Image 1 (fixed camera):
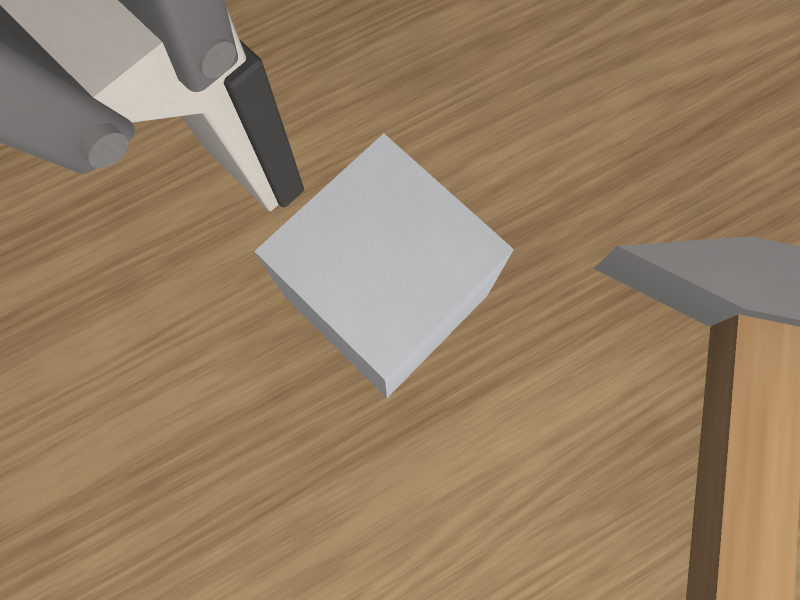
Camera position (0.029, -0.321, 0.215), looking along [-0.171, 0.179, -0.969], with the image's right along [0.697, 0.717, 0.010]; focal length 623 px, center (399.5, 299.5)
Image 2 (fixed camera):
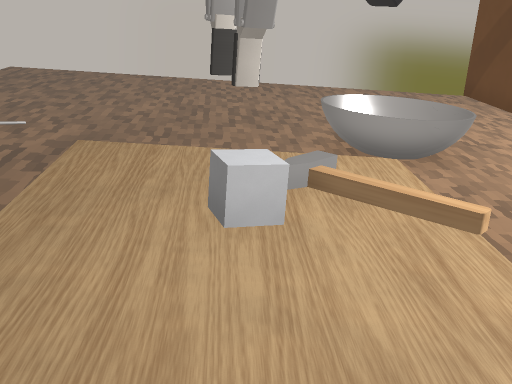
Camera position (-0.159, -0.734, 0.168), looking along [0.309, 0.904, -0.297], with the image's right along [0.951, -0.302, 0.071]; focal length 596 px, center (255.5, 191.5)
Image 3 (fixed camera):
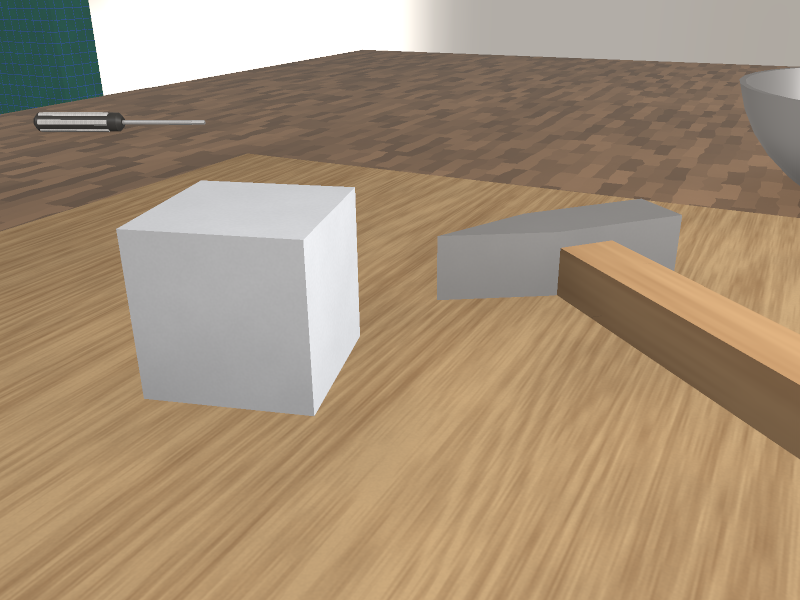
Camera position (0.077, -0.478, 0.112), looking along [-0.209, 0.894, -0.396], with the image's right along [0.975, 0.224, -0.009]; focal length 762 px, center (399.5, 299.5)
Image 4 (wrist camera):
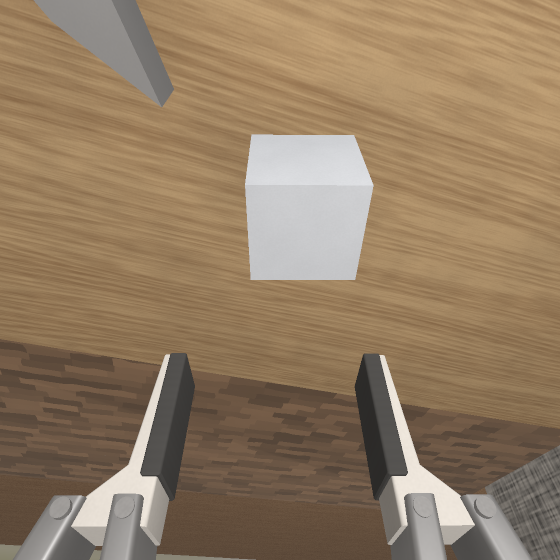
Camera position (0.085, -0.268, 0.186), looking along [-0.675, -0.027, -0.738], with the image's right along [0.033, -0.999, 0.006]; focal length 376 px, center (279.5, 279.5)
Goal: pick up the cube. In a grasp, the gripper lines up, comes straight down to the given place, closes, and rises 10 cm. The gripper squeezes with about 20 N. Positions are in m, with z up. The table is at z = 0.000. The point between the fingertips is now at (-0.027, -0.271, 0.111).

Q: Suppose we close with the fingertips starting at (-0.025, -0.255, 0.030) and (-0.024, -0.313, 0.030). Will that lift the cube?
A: Yes.
